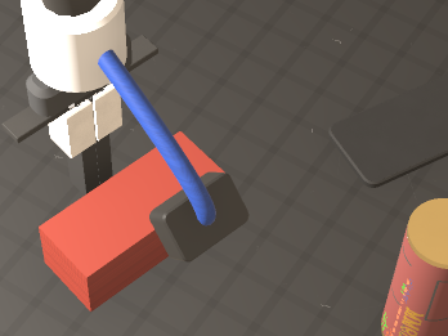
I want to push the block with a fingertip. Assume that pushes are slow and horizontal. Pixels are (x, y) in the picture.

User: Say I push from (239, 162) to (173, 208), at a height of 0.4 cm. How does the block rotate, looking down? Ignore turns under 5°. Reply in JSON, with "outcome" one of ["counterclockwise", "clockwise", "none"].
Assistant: {"outcome": "none"}
